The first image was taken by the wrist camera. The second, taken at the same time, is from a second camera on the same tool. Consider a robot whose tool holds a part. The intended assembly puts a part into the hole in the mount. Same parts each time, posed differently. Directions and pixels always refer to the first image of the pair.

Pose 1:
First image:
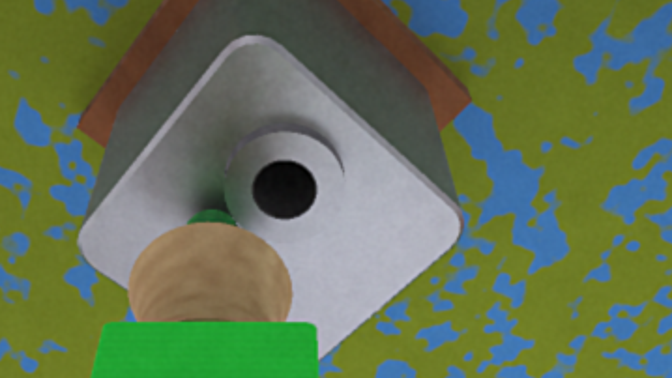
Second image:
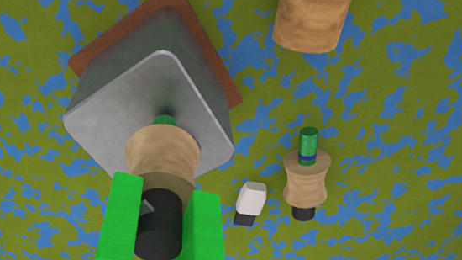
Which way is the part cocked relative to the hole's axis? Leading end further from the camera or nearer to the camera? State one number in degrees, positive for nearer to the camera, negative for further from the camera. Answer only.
-1

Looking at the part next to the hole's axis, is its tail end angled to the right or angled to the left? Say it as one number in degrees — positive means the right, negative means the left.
3
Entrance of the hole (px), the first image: x=284, y=190

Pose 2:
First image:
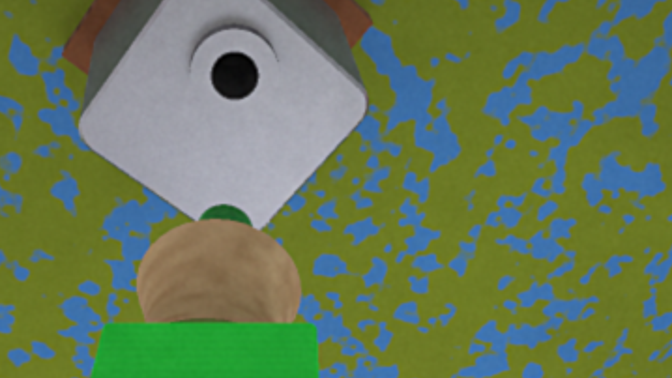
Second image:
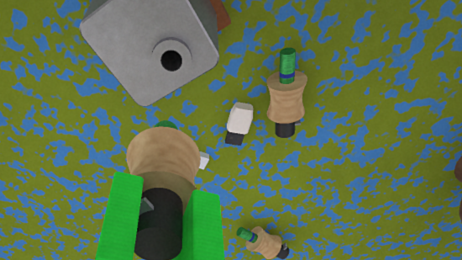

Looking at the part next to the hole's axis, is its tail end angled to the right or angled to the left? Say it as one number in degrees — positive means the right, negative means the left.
-5
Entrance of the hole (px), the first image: x=234, y=76

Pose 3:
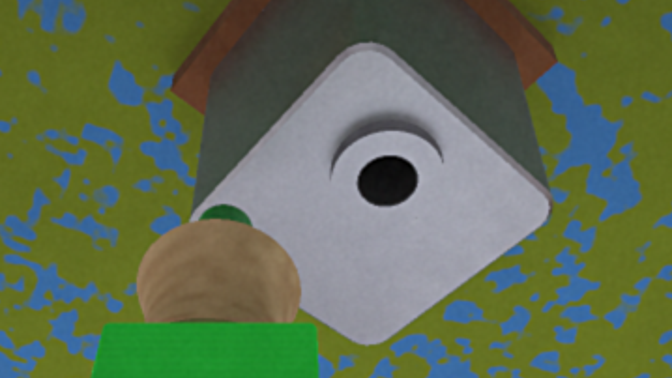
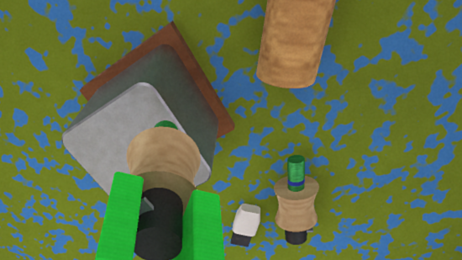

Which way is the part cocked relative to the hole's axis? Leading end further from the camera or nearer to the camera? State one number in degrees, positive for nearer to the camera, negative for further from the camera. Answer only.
-8

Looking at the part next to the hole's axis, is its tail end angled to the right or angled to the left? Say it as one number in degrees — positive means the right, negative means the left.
1
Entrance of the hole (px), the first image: x=387, y=181

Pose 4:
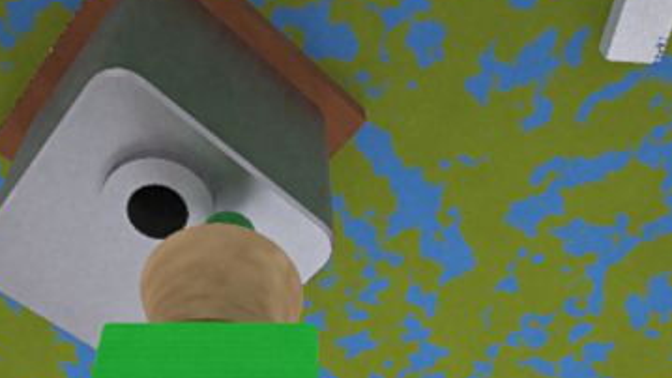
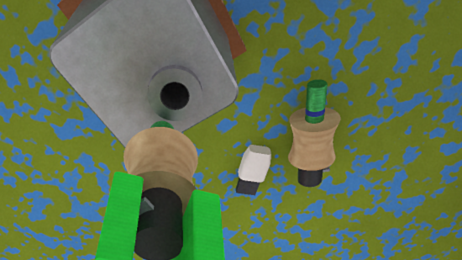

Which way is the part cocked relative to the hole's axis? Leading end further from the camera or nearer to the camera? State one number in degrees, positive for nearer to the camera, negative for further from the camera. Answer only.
-1

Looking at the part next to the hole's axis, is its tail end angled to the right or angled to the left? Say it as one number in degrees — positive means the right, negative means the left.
-1
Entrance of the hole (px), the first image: x=157, y=212
